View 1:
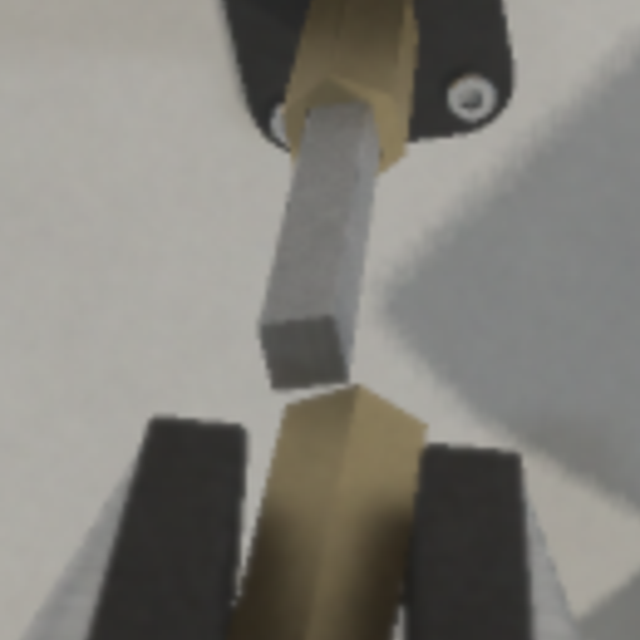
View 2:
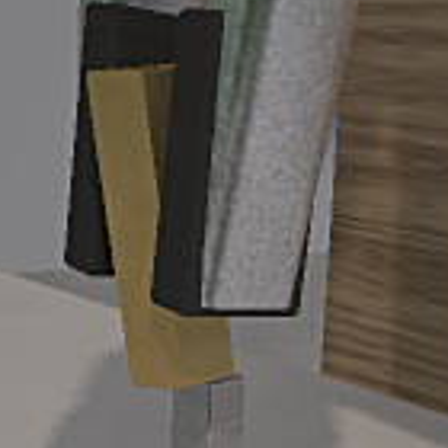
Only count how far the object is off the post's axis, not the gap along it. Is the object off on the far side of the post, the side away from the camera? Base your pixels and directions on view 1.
Yes
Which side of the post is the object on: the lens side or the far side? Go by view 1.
the far side
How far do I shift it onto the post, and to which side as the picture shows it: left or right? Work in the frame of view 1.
5.1 mm to the left
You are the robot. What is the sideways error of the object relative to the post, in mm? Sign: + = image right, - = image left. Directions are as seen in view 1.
+5.1 mm
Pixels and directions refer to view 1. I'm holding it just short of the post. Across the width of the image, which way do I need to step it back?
To the left.
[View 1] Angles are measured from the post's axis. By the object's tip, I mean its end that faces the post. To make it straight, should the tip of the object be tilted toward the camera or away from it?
The tip should be tilted 9° away from the camera.
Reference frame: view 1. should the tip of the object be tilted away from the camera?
yes
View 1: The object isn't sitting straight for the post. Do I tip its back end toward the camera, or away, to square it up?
Toward
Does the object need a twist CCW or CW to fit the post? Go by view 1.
It needs a 16° twist CCW.
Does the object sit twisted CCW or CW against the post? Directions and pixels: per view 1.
It sits twisted 16° CW.
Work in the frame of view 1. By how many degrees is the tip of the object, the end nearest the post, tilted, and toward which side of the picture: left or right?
2° to the right
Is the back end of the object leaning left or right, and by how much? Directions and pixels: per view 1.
Left, 2°
